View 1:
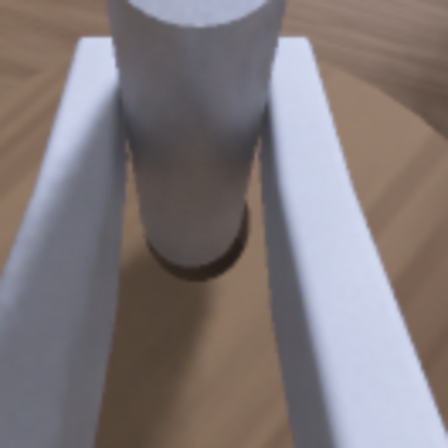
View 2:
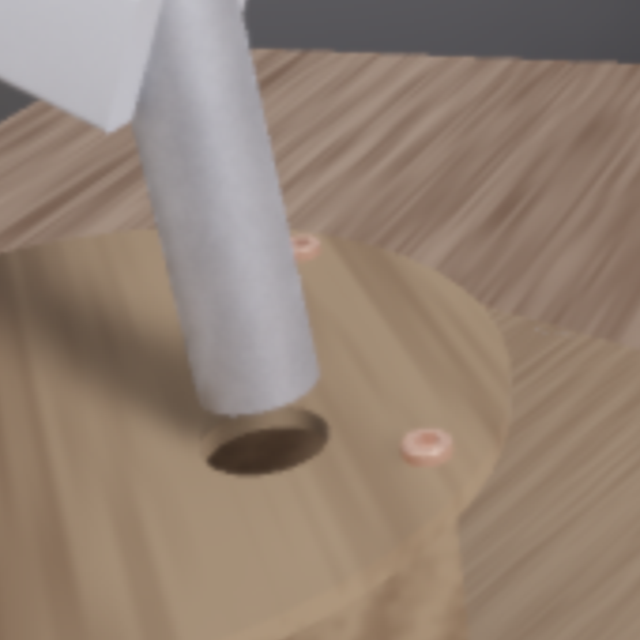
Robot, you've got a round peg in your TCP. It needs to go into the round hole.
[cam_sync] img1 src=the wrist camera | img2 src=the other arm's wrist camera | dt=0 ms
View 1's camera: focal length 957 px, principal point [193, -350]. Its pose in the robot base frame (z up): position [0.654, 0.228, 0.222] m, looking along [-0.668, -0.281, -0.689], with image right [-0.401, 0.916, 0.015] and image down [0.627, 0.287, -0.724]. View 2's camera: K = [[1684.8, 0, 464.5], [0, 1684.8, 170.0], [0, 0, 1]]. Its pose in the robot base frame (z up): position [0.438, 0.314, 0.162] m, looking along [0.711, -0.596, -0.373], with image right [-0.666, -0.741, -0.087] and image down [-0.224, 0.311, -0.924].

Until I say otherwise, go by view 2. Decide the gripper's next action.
Swing the round peg's top 4 degrees to the right and 3 degrees toward the viewer, pivoting on its leading end. Move the round peg 1.0 mm toward the viewer. Then push it straight in.
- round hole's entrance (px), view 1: [196, 219]
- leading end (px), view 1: [191, 206]
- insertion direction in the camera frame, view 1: [-0.01, 0.72, 0.69]
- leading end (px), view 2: [258, 385]
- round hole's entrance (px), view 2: [265, 440]
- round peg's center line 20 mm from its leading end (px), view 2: [227, 246]
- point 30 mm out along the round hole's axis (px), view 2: [233, 235]
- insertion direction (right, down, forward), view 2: [0.09, 0.92, 0.37]
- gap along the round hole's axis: 7.8 mm
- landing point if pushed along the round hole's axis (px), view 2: [266, 436]
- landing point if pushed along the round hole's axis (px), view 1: [190, 221]
